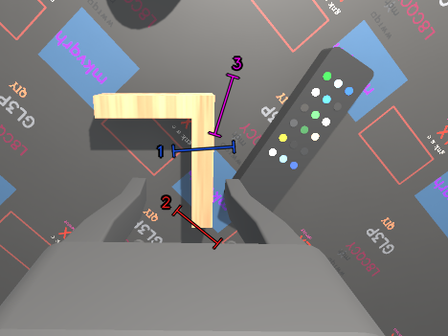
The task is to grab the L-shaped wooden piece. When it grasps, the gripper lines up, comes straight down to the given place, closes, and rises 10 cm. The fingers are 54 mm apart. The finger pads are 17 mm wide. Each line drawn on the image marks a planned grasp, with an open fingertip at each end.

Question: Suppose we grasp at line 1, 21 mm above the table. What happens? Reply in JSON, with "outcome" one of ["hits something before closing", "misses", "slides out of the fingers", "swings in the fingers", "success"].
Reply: {"outcome": "success"}
